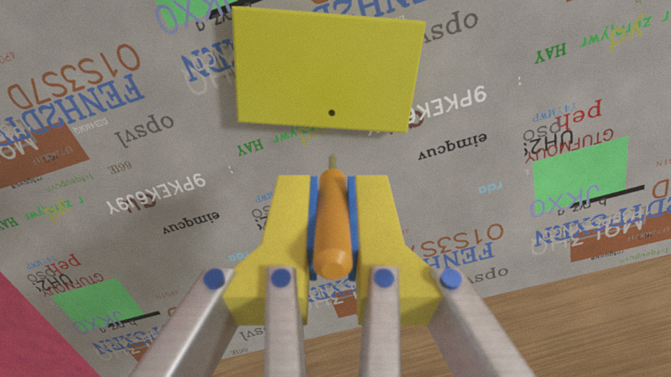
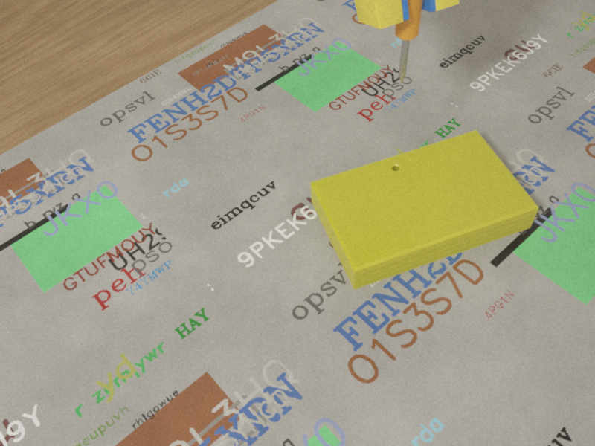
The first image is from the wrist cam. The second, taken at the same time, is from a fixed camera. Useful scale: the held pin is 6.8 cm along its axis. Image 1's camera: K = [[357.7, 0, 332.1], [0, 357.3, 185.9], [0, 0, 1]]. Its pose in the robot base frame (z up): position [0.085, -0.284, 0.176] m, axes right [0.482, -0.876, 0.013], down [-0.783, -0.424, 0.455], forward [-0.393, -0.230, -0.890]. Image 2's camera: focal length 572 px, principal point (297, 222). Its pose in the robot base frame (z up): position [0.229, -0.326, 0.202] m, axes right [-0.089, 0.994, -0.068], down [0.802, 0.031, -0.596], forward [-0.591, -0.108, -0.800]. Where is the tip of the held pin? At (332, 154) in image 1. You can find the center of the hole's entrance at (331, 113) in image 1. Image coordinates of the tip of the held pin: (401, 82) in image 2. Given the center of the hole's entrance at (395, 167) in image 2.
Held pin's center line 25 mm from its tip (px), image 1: (332, 182)
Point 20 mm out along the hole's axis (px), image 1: (331, 125)
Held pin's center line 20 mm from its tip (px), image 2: (405, 41)
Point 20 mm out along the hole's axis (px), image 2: (398, 137)
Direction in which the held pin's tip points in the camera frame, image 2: [0.06, 0.60, 0.80]
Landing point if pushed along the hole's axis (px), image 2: (393, 164)
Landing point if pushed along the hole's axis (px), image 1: (331, 118)

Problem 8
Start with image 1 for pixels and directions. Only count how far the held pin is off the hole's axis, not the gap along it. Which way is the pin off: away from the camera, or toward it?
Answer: away

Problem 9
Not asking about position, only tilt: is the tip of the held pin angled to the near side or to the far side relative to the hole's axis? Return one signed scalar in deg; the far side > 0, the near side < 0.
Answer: 0

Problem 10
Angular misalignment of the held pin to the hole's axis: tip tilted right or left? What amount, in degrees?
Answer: 1° right
